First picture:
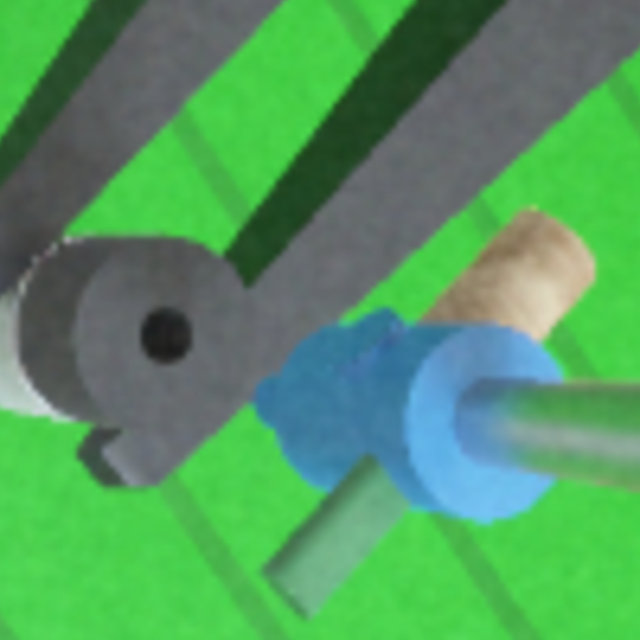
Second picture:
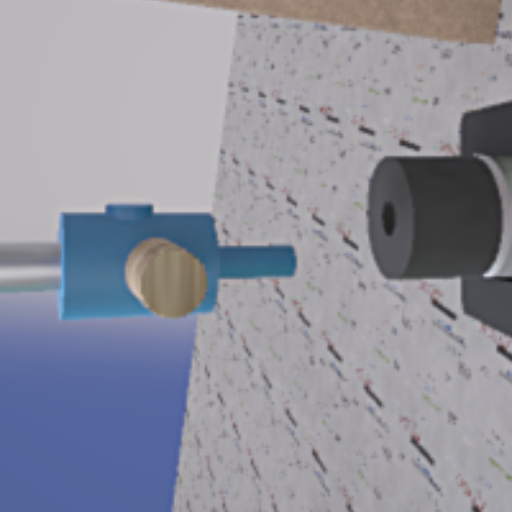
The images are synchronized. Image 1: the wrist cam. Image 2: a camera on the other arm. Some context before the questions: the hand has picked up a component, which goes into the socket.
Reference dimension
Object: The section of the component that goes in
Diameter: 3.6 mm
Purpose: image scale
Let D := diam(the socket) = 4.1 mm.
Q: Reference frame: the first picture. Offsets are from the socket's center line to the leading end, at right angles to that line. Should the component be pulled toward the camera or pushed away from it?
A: pulled
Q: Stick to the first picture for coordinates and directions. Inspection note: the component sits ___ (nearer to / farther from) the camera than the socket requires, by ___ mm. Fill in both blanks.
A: Farther from, 3.0 mm
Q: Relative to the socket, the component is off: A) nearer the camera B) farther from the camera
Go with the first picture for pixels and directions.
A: B
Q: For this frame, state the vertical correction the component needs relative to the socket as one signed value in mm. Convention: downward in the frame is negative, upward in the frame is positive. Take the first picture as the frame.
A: +3.5 mm
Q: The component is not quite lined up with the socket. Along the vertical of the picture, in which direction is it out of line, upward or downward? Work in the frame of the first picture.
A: Downward
